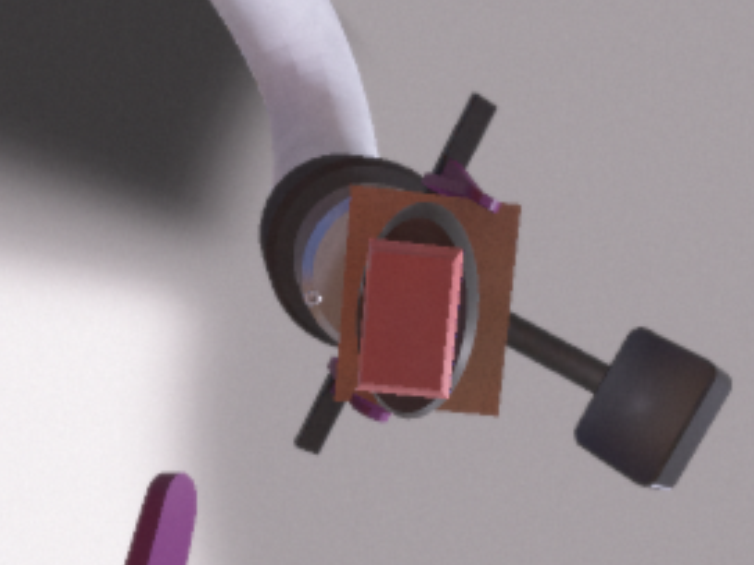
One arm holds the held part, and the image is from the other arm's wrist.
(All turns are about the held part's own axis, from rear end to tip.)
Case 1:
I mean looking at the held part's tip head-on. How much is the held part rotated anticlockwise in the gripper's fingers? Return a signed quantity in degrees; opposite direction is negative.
22

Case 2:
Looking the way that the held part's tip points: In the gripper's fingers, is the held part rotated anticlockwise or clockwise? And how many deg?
22° clockwise

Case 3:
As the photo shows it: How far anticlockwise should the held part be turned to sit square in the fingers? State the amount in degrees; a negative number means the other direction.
-22
